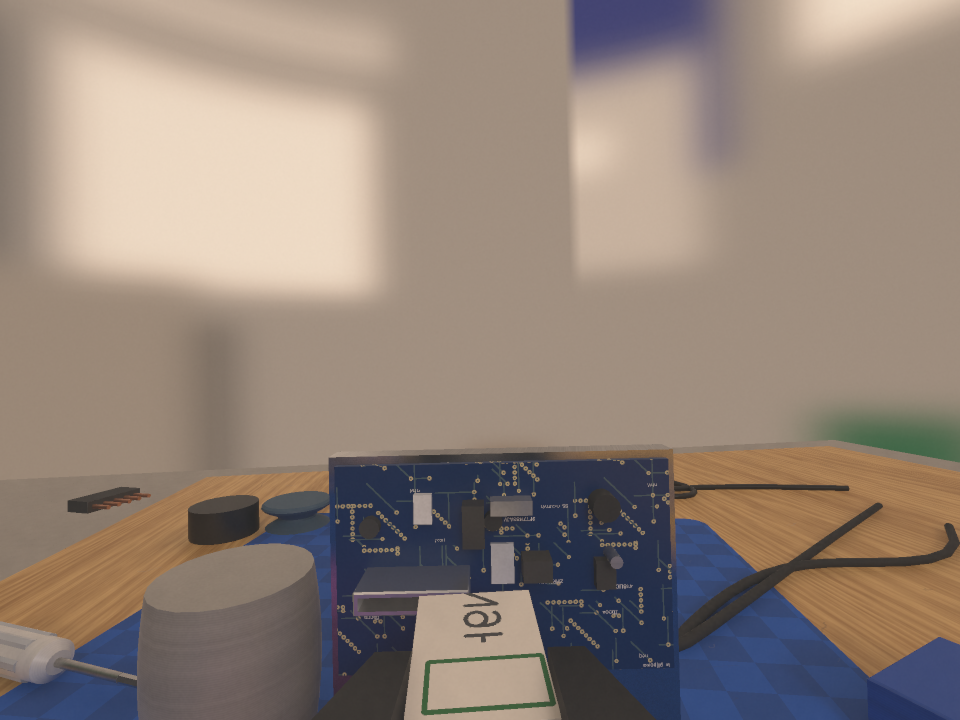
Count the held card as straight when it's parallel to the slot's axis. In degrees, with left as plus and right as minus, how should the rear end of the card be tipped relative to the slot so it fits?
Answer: +4°
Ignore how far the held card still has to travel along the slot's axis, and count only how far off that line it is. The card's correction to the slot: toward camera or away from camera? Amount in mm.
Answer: Away from camera, 8.0 mm.
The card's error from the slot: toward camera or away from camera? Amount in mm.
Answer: Toward camera, 8.0 mm.
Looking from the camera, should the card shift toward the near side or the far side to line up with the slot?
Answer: Far side
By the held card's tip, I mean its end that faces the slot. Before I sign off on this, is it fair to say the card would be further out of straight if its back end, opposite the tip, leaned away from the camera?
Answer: Yes
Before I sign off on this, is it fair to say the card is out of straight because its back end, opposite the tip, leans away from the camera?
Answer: Yes
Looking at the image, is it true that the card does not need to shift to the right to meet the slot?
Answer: Yes
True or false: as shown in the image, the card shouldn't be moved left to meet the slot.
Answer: False
